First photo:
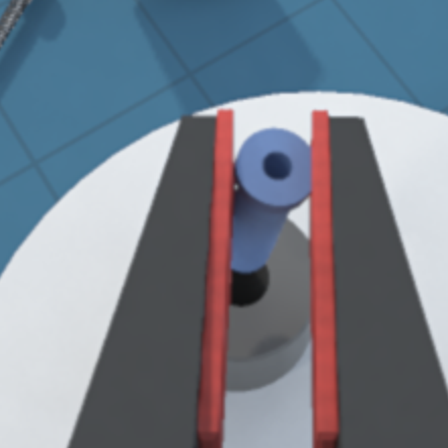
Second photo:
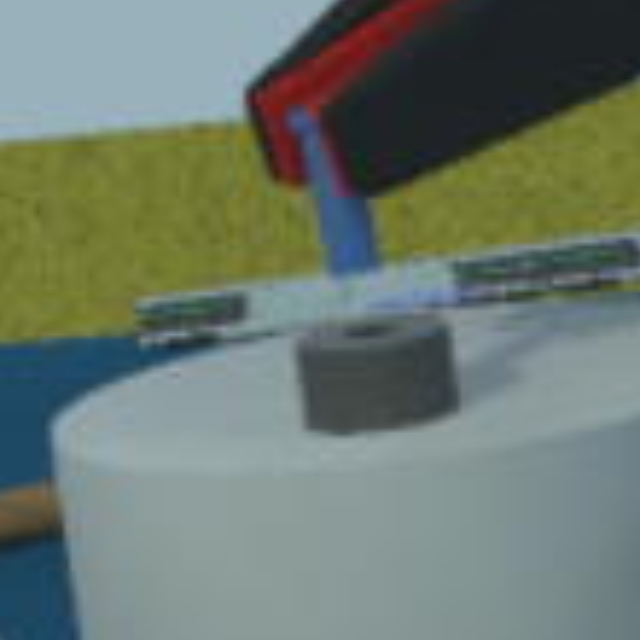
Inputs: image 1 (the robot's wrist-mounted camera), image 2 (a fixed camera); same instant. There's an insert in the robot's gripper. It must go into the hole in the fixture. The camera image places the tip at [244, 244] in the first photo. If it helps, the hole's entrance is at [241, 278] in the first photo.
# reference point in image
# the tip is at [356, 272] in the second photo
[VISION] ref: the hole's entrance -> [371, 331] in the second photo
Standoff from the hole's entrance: 8 mm
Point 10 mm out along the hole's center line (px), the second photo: [360, 251]
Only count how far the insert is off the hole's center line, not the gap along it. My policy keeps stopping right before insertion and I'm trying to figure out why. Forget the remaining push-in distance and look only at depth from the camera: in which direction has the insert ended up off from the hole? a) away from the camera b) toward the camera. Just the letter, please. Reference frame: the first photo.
a
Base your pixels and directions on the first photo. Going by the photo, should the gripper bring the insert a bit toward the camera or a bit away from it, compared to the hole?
A bit toward the camera, 1 mm.
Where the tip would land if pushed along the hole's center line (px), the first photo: [241, 270]
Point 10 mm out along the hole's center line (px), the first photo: [244, 243]
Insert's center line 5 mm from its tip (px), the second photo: [348, 232]
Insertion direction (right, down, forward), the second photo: [0.14, 0.97, 0.20]
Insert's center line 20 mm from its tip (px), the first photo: [275, 169]
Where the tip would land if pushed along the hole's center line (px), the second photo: [365, 333]
